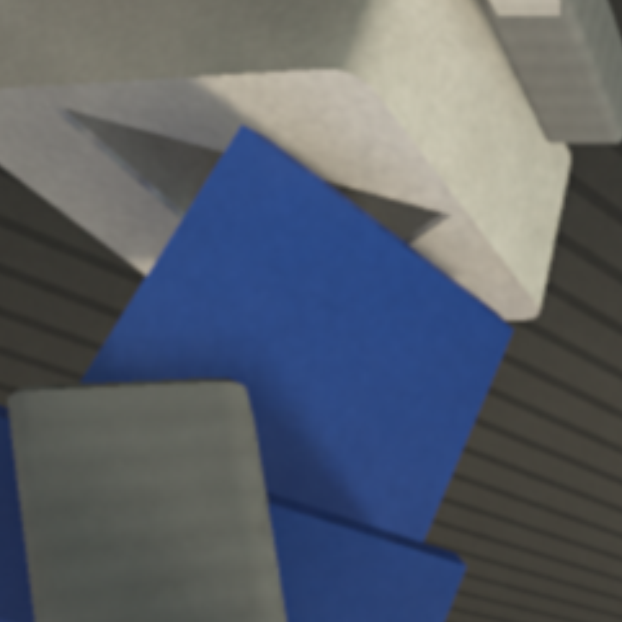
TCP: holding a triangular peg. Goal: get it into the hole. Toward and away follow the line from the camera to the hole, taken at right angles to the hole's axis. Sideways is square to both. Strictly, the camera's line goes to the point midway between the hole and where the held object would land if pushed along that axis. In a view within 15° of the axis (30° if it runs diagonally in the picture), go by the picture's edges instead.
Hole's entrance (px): (277, 223)
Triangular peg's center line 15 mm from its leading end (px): (279, 368)
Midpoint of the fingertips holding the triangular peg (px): (193, 505)
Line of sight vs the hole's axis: 57 deg
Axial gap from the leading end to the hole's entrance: 3 mm
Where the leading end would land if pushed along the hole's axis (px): (352, 224)
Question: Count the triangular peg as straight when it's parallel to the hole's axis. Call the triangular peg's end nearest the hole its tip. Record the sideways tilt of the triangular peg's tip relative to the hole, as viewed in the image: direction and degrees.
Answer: Right, 7°
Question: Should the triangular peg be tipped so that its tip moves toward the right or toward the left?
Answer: Its tip should move toward the left.
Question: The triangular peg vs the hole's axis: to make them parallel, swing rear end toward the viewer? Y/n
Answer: Yes
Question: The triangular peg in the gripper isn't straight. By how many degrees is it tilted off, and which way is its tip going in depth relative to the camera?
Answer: 7°, tip toward the camera
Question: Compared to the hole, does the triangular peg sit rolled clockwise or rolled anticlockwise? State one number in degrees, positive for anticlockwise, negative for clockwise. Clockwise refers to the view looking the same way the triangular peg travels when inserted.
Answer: -39
